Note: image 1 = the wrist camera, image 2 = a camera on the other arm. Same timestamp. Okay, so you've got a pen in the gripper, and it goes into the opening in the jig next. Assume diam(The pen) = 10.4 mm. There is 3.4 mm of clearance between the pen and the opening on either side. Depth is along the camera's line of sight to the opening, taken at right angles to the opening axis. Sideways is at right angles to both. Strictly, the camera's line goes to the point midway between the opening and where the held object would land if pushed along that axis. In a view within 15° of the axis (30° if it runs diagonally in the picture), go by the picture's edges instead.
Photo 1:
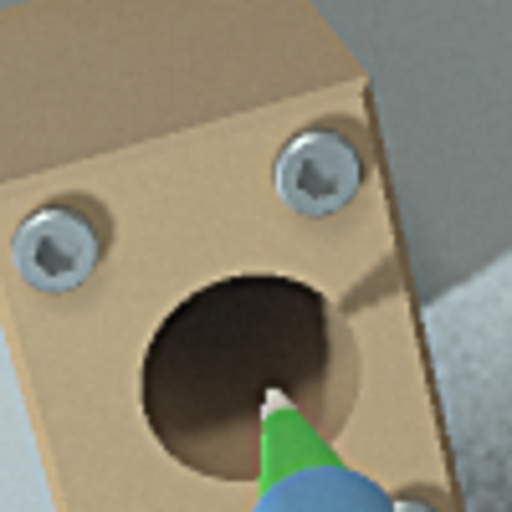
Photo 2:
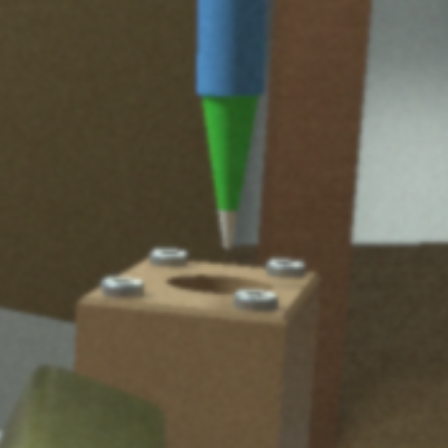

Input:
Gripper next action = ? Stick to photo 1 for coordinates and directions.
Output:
Swing the pen's rear end 3 degrees to the right, pivoting on its leading end. Then guide it straight in.
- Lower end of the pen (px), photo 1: (272, 394)
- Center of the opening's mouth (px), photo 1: (250, 379)
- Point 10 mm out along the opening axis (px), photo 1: (273, 427)
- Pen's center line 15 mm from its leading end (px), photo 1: (301, 477)
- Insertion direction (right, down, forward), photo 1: [-0.04, -0.42, 0.91]
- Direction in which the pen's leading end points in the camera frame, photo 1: [0.00, -0.45, 0.90]
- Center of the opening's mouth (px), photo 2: (219, 284)
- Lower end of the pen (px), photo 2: (228, 248)
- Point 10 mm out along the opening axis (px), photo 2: (223, 222)
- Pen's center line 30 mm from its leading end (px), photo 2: (231, 58)
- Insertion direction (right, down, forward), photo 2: [-0.05, 0.98, 0.18]
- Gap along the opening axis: 5.9 mm
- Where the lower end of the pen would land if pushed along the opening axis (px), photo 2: (225, 284)
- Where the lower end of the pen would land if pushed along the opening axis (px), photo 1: (259, 366)
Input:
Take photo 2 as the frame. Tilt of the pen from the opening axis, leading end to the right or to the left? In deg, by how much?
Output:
Right, 3 degrees
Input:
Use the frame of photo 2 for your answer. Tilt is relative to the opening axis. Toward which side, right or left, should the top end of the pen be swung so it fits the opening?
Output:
right
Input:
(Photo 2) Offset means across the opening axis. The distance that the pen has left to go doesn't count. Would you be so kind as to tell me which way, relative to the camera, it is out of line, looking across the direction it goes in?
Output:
Away from the camera
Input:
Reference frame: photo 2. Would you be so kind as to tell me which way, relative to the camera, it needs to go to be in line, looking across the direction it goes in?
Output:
Toward the camera
